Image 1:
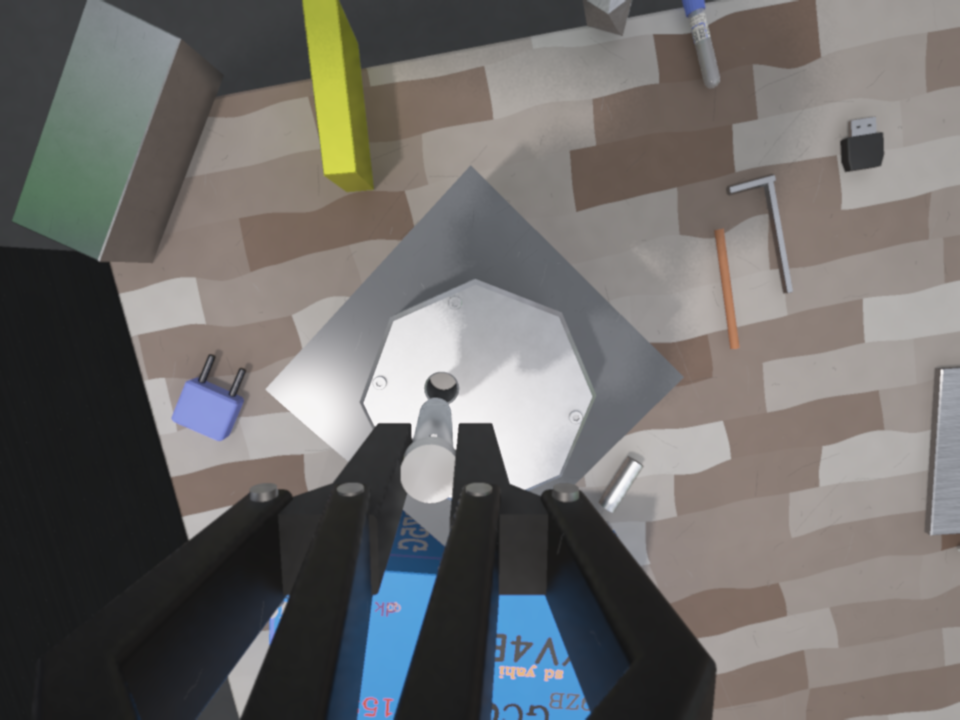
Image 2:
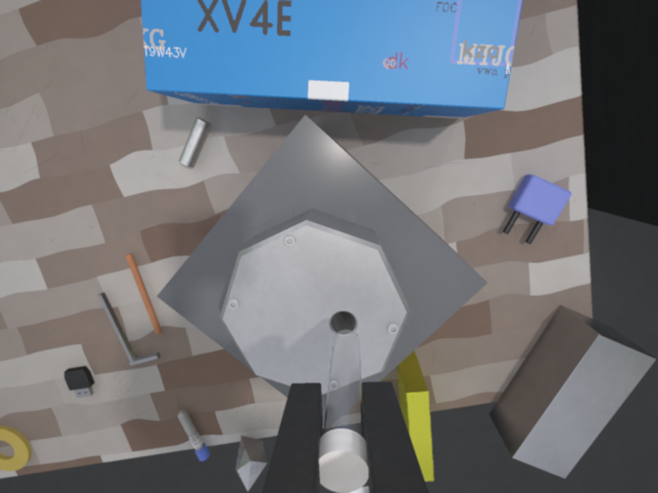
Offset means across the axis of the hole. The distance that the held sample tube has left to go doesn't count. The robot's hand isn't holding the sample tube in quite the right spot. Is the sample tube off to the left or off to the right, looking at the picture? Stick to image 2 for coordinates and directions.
It's off to the right.

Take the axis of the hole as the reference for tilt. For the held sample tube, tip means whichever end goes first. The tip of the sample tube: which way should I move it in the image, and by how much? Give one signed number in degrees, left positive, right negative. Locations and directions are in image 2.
1.5°

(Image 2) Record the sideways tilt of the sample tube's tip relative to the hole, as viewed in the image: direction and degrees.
Right, 1.5°

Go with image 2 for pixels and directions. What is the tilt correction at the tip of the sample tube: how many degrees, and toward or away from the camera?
1.8° away from the camera

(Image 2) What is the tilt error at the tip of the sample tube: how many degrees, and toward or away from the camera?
1.8° toward the camera

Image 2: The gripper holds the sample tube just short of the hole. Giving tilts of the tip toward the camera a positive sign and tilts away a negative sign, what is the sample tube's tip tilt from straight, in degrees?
+1.8°

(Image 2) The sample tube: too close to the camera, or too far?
Too close
